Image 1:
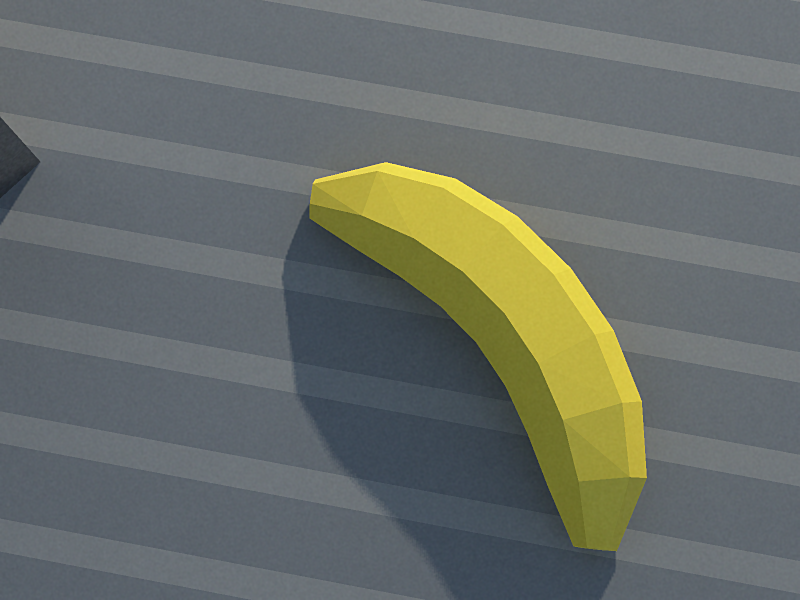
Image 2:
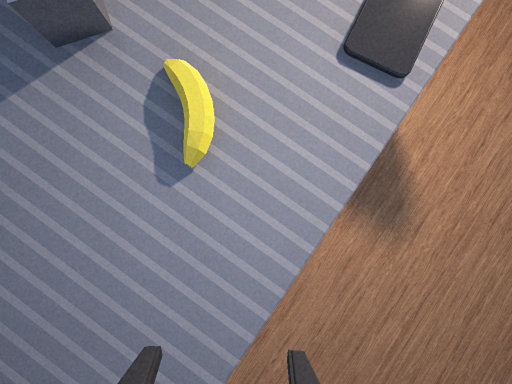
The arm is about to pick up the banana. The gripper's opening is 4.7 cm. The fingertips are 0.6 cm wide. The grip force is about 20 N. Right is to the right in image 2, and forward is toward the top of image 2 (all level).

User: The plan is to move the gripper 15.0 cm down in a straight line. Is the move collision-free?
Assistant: Yes
